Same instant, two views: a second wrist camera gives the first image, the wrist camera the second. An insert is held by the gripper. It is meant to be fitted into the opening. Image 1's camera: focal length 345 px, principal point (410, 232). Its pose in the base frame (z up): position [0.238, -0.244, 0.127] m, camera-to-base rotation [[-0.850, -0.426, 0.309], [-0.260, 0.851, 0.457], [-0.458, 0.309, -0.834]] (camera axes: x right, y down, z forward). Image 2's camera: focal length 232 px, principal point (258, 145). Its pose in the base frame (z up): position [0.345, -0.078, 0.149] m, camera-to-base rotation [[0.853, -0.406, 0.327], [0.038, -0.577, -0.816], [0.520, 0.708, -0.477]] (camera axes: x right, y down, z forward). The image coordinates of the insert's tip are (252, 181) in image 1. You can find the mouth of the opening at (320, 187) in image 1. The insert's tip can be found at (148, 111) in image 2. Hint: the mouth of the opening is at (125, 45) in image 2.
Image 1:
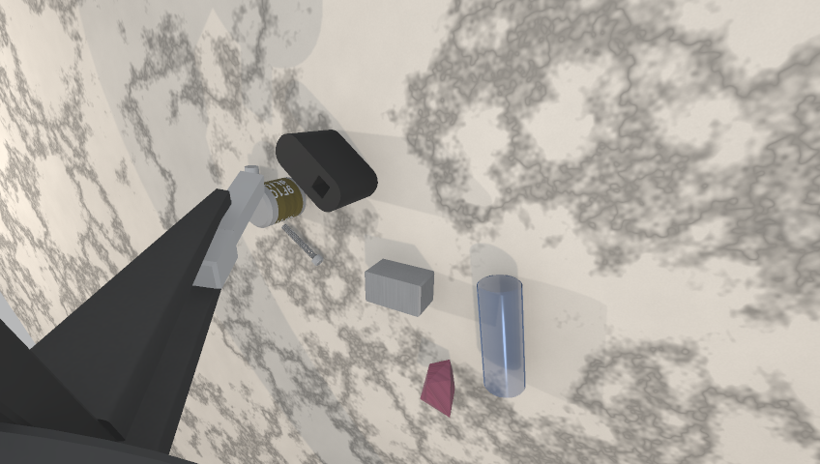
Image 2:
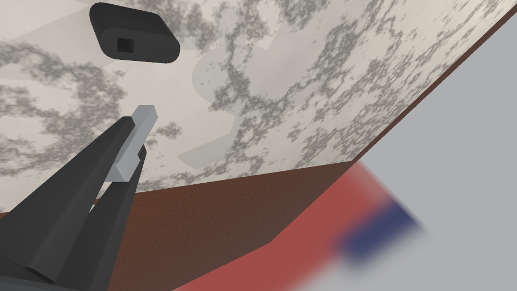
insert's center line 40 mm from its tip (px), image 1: (209, 252)
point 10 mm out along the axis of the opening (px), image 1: (307, 191)
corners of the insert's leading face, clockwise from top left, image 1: (240, 170), (263, 174), (264, 192), (242, 188)
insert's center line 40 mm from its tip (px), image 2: (118, 158)
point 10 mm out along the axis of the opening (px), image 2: (129, 54)
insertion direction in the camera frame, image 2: [-0.52, -0.71, 0.48]
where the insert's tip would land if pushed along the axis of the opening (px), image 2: (128, 67)
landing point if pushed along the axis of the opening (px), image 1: (330, 164)

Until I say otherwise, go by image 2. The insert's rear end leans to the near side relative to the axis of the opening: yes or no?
yes

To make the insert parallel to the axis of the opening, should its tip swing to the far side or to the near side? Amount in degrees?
near side, 15 deg

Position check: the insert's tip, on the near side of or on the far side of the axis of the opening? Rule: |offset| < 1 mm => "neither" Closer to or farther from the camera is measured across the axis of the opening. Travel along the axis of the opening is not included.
far side

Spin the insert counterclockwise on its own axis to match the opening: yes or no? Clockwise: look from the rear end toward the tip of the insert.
no

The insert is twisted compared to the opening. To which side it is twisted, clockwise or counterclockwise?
Counterclockwise

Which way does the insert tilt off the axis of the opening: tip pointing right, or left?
right

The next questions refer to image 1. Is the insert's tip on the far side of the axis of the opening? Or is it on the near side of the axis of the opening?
near side

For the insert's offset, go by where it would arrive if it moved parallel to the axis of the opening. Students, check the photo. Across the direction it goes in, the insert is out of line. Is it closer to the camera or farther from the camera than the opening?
Closer
